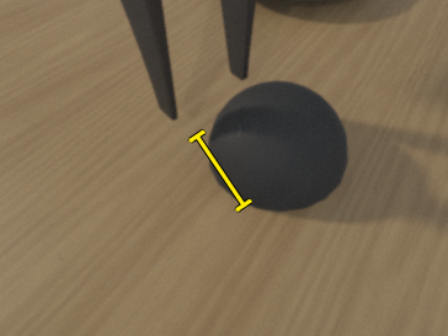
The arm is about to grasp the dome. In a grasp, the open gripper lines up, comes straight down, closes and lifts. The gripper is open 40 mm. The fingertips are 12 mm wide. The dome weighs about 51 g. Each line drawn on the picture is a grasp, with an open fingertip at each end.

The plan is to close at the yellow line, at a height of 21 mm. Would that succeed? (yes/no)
no
